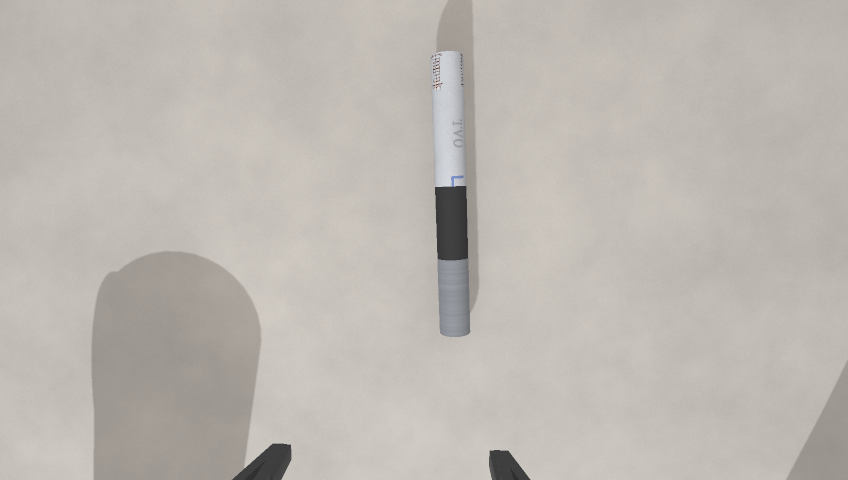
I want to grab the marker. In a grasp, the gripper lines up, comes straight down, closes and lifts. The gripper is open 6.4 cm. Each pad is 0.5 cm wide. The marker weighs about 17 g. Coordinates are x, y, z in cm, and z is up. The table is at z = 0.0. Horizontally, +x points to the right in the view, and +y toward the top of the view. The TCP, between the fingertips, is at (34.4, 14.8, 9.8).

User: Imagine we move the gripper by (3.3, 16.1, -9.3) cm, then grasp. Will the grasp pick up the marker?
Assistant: No
